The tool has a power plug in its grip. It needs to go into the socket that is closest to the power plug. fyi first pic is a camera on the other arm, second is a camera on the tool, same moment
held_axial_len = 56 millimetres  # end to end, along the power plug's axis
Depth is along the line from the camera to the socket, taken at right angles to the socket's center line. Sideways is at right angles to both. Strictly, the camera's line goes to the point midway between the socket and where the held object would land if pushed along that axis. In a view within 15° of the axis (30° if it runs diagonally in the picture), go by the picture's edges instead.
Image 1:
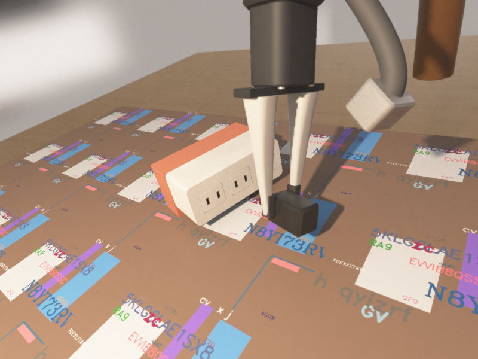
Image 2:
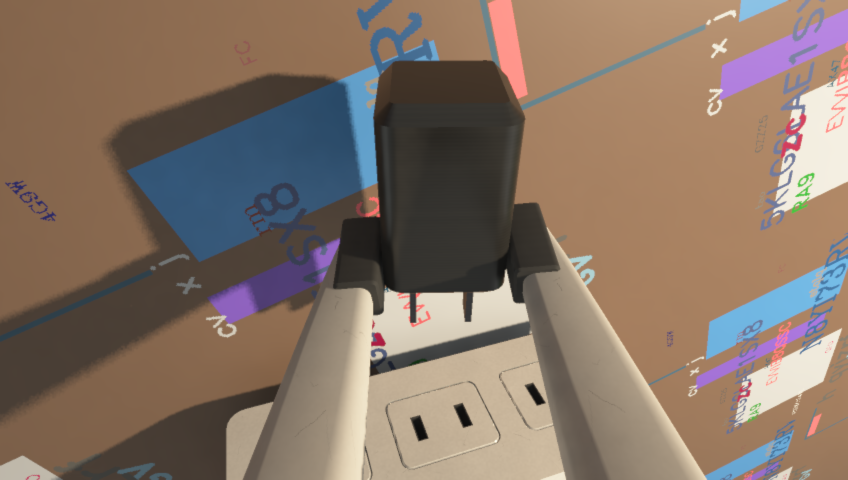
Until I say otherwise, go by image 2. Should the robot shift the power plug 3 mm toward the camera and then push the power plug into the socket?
No. Tilt the power plug's back end 3 degrees away from the camera, pivoting on its leading end. Turn it 17 degrees counterclockwise, as seen from its back end. Then make that move, and guide it straight in.
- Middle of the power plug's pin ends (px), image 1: [264, 197]
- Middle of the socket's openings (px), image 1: [240, 181]
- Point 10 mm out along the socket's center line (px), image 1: [247, 184]
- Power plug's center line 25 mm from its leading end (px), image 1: [283, 207]
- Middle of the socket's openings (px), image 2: [441, 421]
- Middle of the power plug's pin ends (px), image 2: [440, 313]
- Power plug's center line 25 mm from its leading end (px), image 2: [442, 228]
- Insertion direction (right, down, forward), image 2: [0.01, 0.82, 0.57]
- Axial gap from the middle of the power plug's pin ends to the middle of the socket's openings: 37 mm
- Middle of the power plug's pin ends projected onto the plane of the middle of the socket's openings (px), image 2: [439, 411]
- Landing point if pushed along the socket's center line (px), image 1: [241, 184]
